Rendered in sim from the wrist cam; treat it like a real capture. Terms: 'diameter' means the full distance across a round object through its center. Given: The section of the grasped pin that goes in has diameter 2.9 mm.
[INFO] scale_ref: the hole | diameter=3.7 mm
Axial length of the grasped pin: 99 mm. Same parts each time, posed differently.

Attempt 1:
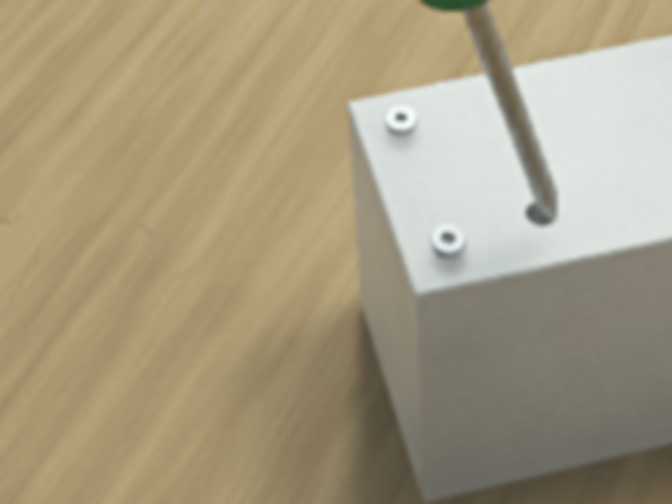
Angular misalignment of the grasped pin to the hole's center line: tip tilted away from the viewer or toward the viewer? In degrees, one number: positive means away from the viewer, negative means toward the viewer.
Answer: 4
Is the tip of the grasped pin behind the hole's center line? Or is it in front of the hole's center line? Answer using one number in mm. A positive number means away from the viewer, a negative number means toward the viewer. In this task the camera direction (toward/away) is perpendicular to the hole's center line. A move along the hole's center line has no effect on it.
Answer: -3
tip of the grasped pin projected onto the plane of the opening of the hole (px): (555, 236)
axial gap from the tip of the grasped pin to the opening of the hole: 3 mm

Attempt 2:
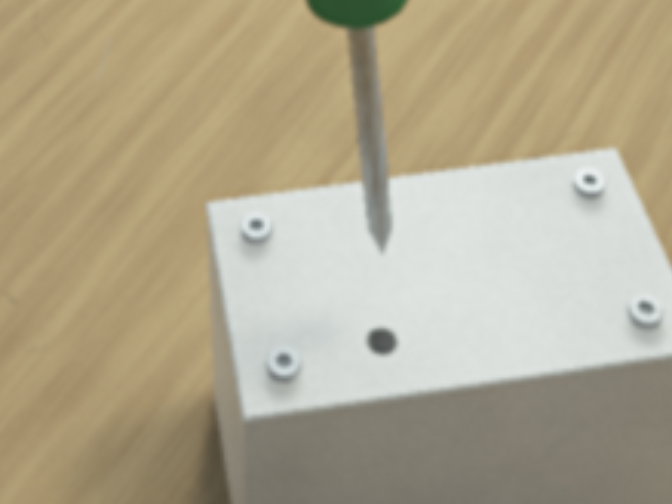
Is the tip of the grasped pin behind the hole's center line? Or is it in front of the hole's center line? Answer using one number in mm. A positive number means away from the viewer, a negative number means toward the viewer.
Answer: 5
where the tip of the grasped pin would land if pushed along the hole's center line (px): (380, 306)
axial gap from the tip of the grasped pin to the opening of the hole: 9 mm

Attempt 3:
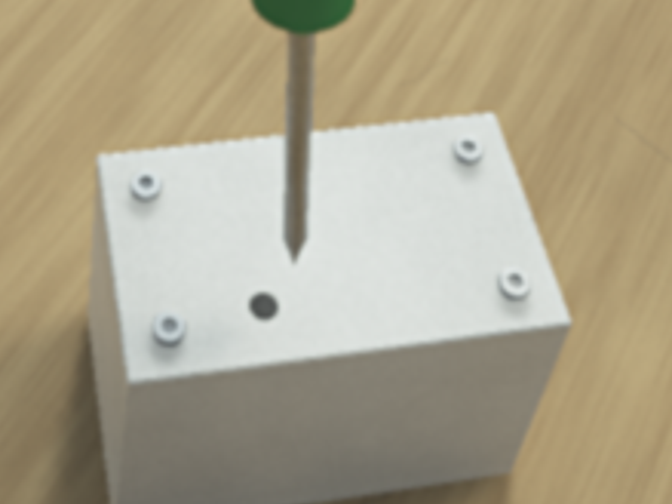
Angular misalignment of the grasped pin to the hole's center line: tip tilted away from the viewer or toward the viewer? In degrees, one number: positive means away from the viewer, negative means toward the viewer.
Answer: -8
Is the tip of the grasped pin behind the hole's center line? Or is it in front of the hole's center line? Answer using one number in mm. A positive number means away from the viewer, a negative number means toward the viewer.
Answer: -1
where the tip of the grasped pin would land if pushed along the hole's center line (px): (283, 316)
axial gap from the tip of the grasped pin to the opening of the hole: 11 mm

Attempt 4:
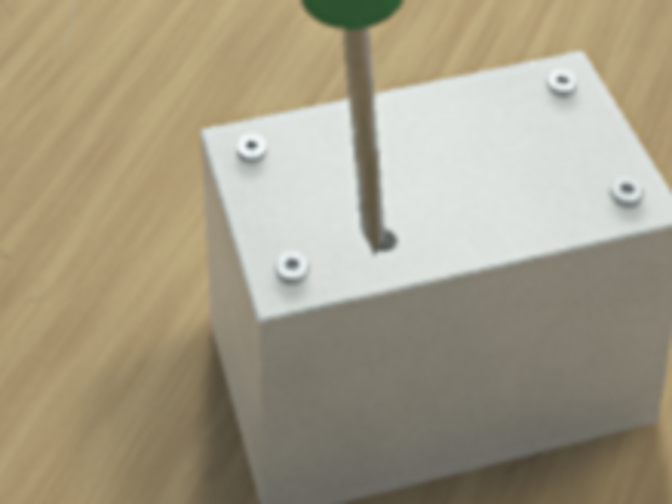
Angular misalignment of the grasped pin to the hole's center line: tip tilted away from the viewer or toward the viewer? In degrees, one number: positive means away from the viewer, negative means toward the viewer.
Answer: 1
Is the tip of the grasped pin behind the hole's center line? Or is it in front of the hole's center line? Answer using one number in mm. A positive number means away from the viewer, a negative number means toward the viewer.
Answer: -7
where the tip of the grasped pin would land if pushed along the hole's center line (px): (374, 288)
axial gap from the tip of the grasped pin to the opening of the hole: 6 mm

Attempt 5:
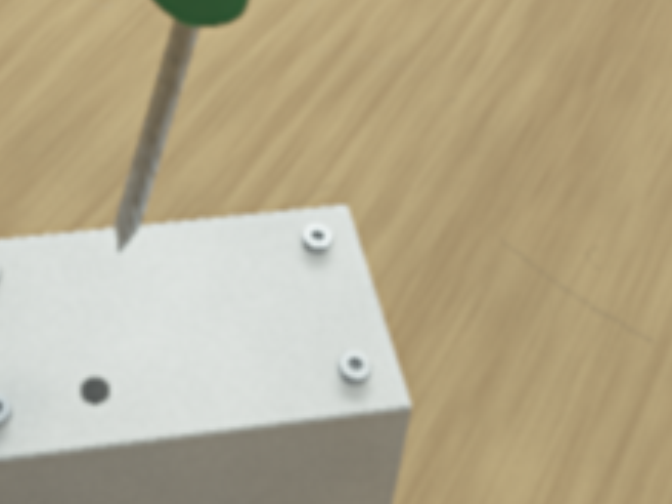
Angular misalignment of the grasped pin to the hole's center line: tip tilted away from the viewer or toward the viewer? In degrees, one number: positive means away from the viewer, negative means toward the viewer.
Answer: 0
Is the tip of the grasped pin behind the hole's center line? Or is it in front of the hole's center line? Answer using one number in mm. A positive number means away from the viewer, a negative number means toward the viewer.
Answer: 4
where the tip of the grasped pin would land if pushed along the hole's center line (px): (112, 356)
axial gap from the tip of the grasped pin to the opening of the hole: 18 mm

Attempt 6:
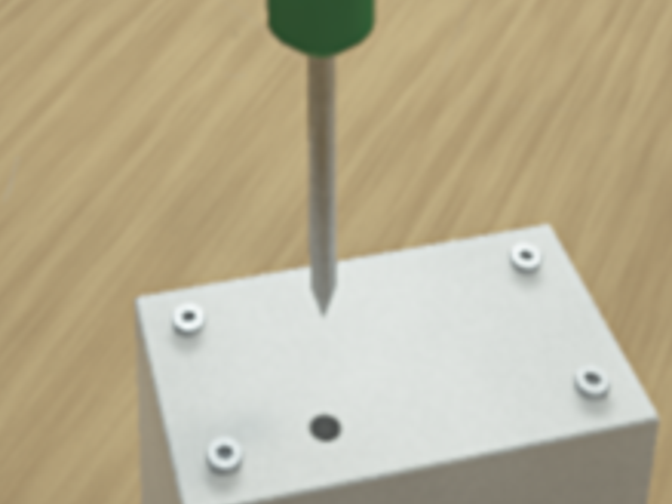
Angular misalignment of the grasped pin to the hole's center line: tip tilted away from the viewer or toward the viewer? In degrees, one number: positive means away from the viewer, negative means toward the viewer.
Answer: 0
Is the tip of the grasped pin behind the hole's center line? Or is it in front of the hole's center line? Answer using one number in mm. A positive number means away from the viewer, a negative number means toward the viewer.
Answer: 5
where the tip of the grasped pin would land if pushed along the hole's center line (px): (321, 393)
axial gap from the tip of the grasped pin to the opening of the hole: 11 mm

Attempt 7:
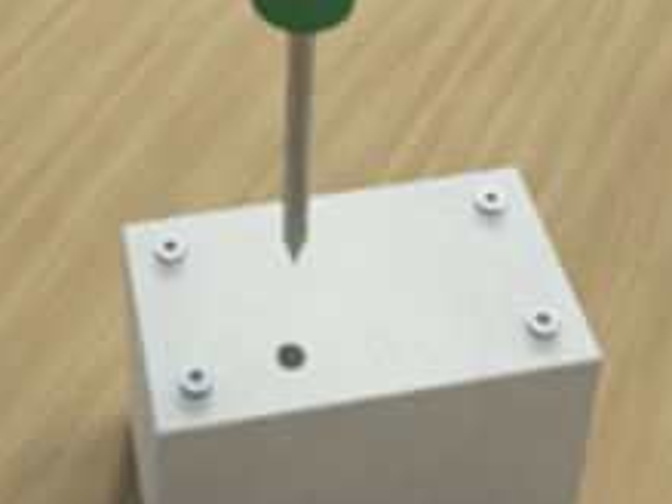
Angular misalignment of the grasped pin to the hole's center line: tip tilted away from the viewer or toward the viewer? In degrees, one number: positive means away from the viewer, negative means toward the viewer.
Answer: 0
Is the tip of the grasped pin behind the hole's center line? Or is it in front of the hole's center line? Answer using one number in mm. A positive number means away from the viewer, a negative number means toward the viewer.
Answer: 0
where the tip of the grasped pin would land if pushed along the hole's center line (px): (290, 356)
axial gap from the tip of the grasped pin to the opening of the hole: 16 mm

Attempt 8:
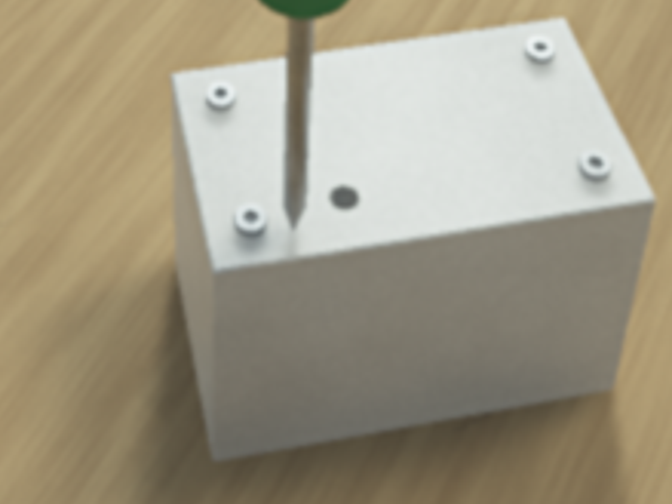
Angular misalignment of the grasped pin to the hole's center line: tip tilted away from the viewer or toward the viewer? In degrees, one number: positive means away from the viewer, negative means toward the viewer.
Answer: 0
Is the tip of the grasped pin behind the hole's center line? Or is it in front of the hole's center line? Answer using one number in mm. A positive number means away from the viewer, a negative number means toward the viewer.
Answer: -5
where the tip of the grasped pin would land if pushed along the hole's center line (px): (293, 230)
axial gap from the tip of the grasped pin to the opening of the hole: 0 mm
